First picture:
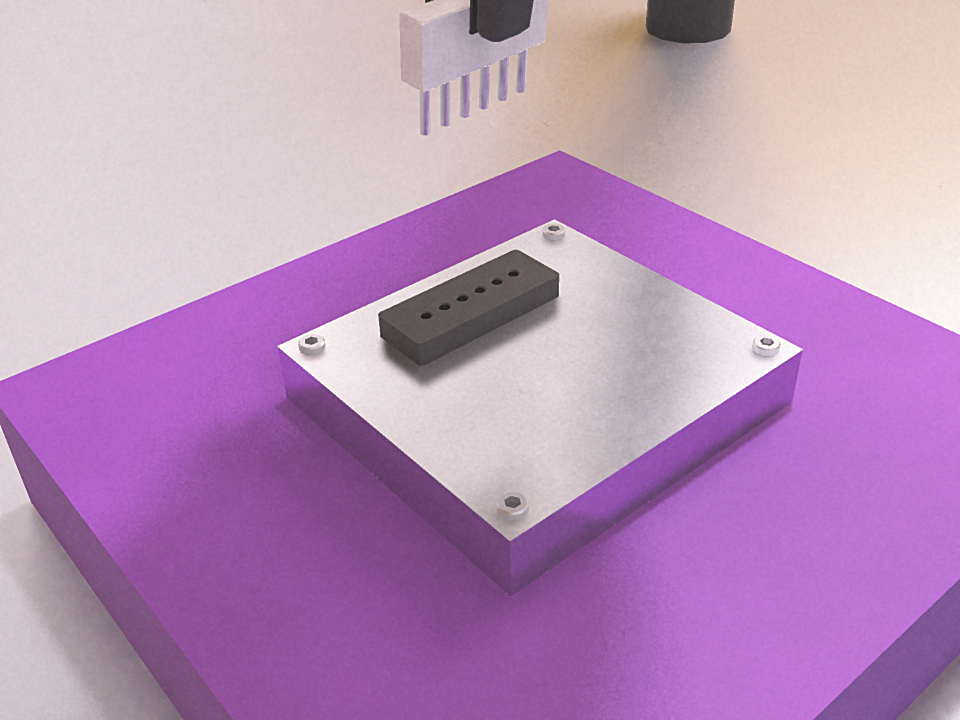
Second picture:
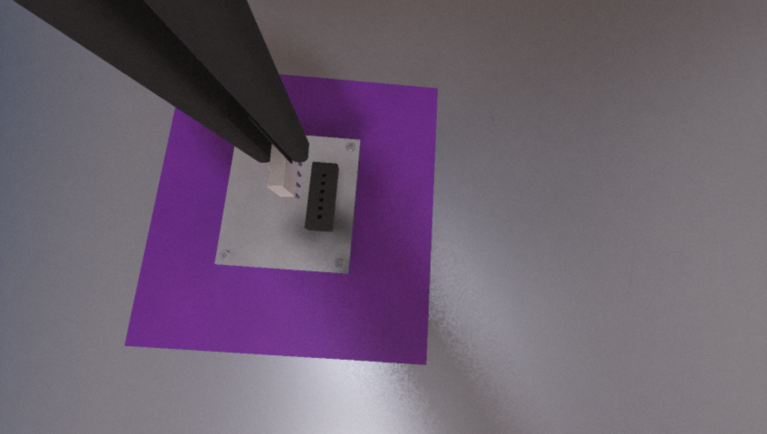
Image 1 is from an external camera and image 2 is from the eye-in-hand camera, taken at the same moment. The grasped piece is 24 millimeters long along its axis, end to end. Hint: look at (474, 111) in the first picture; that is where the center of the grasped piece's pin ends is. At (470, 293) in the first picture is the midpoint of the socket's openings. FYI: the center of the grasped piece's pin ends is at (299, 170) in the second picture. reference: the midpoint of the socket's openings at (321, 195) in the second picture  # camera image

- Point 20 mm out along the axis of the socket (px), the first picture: (468, 214)
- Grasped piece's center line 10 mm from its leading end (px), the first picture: (475, 63)
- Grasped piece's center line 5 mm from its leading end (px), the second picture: (295, 165)
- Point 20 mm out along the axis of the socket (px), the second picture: (315, 185)
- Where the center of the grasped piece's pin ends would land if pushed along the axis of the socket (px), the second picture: (316, 194)
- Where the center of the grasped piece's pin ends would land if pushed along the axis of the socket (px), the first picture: (479, 299)

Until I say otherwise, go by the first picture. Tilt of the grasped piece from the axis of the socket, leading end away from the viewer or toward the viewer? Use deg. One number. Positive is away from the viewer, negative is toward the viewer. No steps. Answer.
+6.3

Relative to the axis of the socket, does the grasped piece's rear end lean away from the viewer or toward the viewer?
Toward

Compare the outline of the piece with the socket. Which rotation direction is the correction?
Clockwise

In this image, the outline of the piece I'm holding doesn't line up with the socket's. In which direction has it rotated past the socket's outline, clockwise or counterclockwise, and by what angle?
Counterclockwise, 2.9°.

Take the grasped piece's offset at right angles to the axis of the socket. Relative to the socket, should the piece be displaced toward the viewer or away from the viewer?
Away from the viewer

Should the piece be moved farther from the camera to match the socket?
Yes

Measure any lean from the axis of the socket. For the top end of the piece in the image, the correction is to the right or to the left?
left

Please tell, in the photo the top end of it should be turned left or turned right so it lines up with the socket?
left
